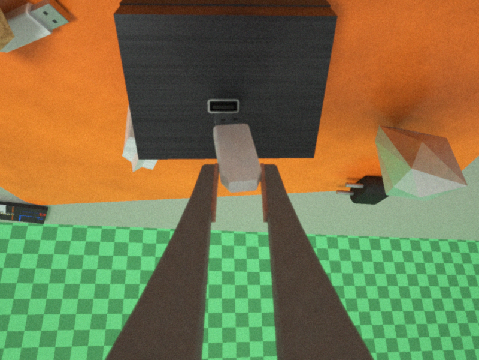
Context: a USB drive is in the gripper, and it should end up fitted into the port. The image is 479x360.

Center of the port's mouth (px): [223, 106]
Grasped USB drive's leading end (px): [227, 117]
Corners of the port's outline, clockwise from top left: [209, 101], [237, 101], [237, 111], [209, 111]
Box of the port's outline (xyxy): [209, 101, 237, 111]
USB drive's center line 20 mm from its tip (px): [233, 141]
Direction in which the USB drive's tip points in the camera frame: [-0.14, -0.62, 0.77]
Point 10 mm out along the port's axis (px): [223, 117]
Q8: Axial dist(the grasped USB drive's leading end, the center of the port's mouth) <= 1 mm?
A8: No
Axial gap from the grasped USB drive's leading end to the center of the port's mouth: 4.9 mm
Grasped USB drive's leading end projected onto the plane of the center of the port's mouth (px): [227, 112]
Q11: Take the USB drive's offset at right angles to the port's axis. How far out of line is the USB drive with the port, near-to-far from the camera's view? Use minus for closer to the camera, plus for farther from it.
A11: +3.1 mm
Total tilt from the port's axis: 5 degrees
